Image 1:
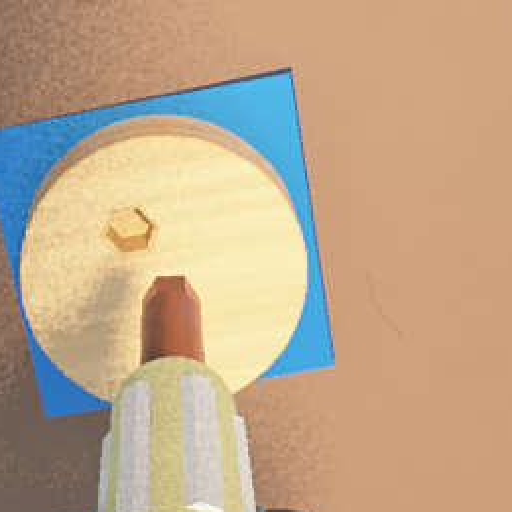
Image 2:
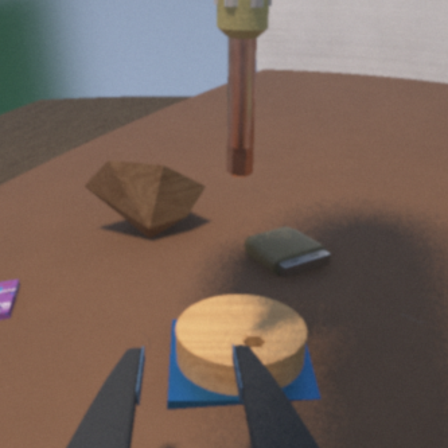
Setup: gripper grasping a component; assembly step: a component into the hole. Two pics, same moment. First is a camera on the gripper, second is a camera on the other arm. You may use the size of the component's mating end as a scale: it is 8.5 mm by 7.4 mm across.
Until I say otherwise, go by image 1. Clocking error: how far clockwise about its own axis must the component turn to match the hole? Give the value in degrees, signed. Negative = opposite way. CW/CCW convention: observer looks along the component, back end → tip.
-9
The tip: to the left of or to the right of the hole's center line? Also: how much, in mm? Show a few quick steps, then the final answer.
Tip at (170, 298), hole at (130, 232)
Gap along the axis ≈ 73.9 mm
Pushed straight in, it lands at (160, 157)
Its miss has a component of 33.8 px to the right
Scale that way ≈ 5.38 px/mm
Offset = 33.8 / 5.38 = 6.3 mm
=> Right, 6.3 mm
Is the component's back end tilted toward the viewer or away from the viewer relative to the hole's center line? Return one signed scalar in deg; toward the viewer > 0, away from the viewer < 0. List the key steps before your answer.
If it were straight, the component would be seen about 20° from end-on
It's seen about 17° from end-on
Its back end leans 20 - 17 = 3° toward the viewer, so its tip points away from the viewer
=> 3
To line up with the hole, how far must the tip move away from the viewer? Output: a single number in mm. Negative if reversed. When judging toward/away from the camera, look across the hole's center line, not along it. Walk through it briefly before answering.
Image 1: tip at (170, 298), hole at (130, 232)
Image 2: tip at (239, 173), hole at (254, 339)
Let g be the gap along the axis, d the offset away from image 1's camera, and s the offset to the right in image 1
s ≈ 6.3 mm
In image 1 it looks 9.5 mm out along the axis: 0.31 g + 0.95 d - 0.03 s = 9.5
In image 2 it looks 53.9 mm out along the axis: 0.83 g + 0.55 d + 0.02 s = 53.9
Solving: g = 74.0 mm, d = -14.0 mm
=> 14.0
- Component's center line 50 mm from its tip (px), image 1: (174, 422)
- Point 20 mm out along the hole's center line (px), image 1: (130, 268)
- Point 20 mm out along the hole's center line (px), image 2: (256, 296)
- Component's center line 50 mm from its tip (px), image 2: (242, 21)
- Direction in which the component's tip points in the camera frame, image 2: [0.02, 0.76, 0.65]
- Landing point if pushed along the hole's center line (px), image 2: (235, 358)
